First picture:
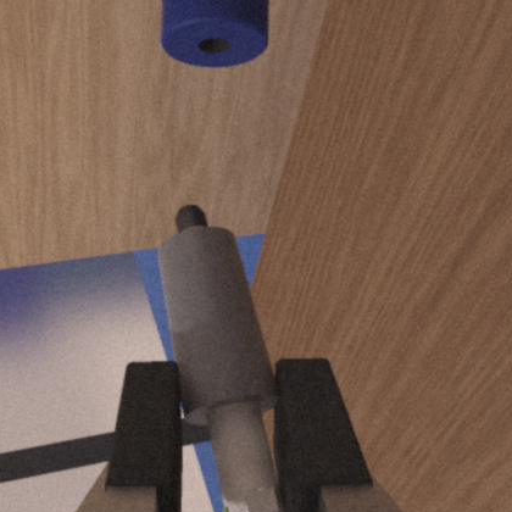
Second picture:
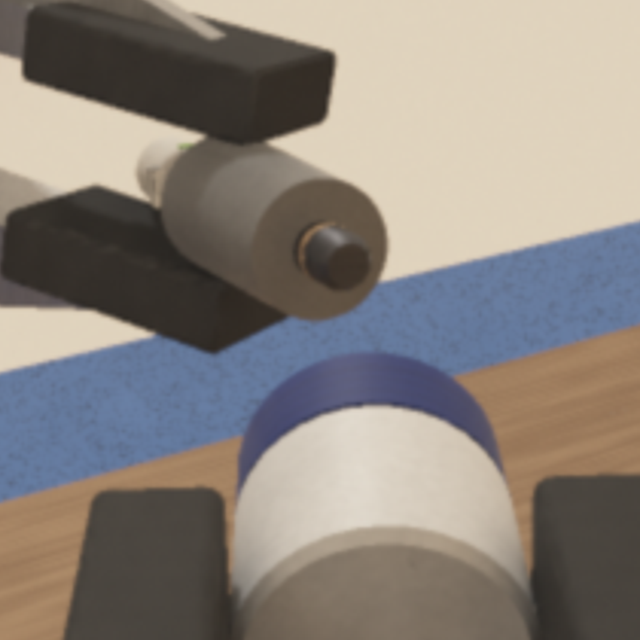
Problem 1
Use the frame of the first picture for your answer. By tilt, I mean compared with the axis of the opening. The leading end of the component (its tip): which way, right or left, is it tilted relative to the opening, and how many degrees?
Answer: Left, 12°
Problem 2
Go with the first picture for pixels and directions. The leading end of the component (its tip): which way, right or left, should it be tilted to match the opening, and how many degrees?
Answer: Right, 12°
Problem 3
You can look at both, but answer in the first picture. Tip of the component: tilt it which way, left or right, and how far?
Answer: 12° to the right
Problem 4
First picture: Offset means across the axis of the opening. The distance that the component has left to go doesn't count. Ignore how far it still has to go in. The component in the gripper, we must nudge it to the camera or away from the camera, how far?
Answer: Away from the camera, 1.0 mm.
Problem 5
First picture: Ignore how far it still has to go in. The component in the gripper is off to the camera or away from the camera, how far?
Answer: To the camera, 1.0 mm.
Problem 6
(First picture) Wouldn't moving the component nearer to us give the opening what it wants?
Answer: No
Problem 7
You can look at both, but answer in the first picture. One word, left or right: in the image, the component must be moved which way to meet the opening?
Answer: right
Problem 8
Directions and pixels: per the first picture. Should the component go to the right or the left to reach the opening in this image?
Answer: The right
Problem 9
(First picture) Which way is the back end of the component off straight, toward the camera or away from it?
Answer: Toward the camera, by 18°.
